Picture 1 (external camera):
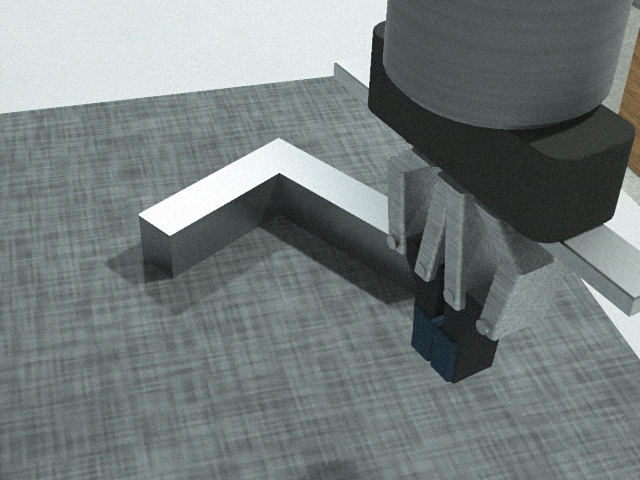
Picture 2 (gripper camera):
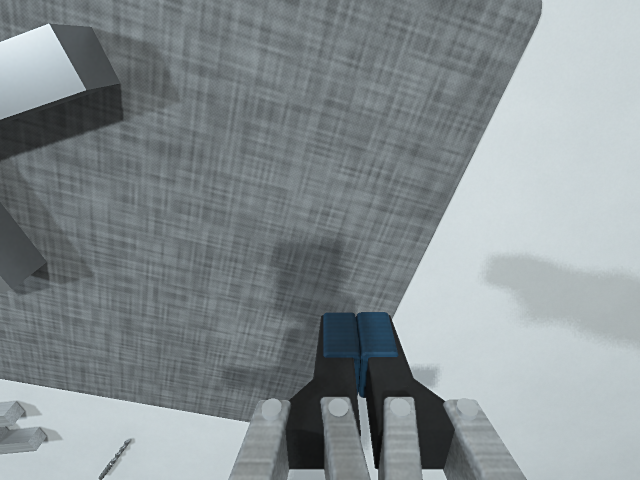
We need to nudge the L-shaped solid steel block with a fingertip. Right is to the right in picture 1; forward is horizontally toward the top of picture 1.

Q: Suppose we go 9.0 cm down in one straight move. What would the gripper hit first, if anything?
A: The table
